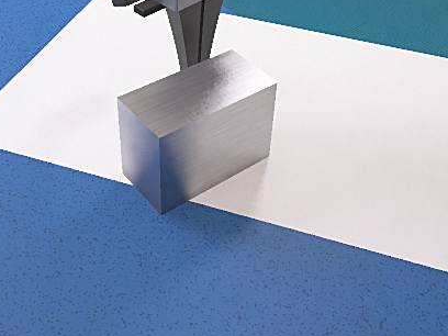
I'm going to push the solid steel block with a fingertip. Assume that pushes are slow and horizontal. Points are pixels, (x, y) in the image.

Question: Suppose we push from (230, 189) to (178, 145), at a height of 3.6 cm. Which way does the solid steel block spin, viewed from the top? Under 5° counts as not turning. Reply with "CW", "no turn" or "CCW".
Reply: CW
